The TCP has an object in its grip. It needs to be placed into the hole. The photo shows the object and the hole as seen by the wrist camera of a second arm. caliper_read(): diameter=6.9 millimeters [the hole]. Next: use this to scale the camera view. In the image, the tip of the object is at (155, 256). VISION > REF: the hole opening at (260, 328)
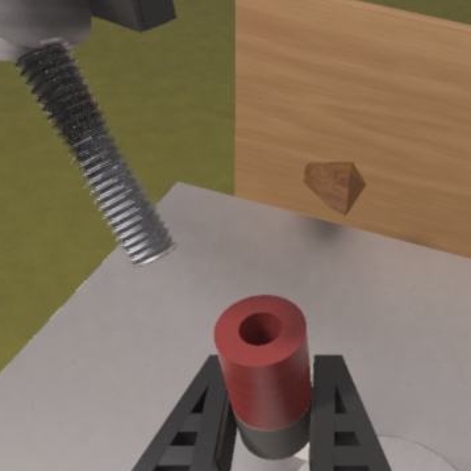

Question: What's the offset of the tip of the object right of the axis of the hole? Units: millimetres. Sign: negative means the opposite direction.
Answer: -11.2
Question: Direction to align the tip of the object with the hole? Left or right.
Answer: right
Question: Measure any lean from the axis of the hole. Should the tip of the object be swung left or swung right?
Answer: It should be swung left.
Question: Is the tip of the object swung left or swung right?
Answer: It's swung right.
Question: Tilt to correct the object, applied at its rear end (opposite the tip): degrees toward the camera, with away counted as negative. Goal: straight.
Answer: 28.4°
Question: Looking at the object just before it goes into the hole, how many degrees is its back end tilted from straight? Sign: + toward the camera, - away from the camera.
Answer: -28.4°
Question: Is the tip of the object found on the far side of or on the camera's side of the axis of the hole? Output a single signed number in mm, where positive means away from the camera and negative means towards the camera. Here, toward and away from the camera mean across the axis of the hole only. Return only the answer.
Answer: -5.3
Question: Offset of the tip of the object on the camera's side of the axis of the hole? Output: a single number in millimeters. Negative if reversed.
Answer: 5.3
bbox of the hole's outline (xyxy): [238, 312, 282, 345]
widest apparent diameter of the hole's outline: 44 px
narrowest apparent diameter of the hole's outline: 33 px
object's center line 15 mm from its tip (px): (88, 137)
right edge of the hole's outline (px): (281, 322)
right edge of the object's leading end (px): (177, 245)
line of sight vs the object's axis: 79.7°
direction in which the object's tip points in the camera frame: [0.38, 0.86, 0.33]
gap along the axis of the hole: 23.8 mm
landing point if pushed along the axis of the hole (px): (194, 374)
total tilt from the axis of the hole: 31.1°
